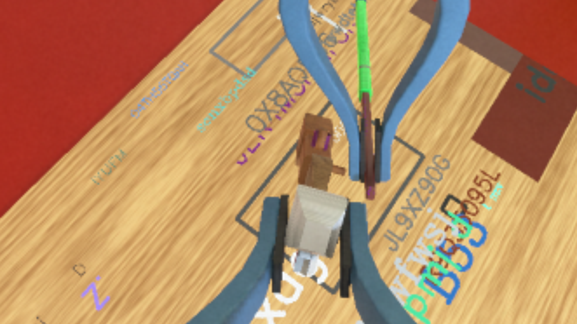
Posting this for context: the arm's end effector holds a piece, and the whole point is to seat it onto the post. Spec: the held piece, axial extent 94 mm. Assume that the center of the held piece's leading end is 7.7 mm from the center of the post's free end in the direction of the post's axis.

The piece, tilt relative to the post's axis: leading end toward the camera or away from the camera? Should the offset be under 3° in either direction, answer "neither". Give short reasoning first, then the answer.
If it were straight, the piece would be seen about 35° from end-on
It's seen about 13° from end-on
Its rear end leans 35 - 13 = 22° toward the camera, so its leading end points away from the camera
So: away
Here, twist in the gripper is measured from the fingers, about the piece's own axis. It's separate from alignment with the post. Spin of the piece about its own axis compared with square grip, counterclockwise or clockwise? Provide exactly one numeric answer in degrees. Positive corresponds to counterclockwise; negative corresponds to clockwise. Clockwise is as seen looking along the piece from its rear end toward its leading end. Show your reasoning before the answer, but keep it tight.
Across its leading end, its midline runs from (300, 128) to (328, 136)
Square in the fingers, that would run from (300, 131) to (328, 133)
So it's rolled about 12° clockwise
So: -12
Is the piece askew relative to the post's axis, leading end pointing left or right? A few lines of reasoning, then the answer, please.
Leading end at (314, 132)
50 mm back along its center line: (314, 175)
If it were straight, that would be at (308, 241)
The difference has a component of 7.4 px right
At about 3.76 px/mm, that's 7.4 / 3.76 = 2.0 mm
Its rear end leans asin(2.0 / 50) = 2° that way, so its leading end points left
So: left
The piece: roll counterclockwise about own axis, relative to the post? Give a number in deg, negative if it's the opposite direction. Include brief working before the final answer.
Across its leading end, its midline runs from (300, 128) to (328, 136)
Matched to the post, that would run from (300, 131) to (328, 133)
So it's rolled about 12° clockwise
So: -12
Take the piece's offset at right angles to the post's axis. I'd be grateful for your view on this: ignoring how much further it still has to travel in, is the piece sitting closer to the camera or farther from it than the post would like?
closer
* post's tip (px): (370, 194)
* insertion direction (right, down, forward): [0.06, -0.40, 0.92]
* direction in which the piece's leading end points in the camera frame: [0.03, -0.02, 1.00]
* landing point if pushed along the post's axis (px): (315, 119)
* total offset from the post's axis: 36.8 mm
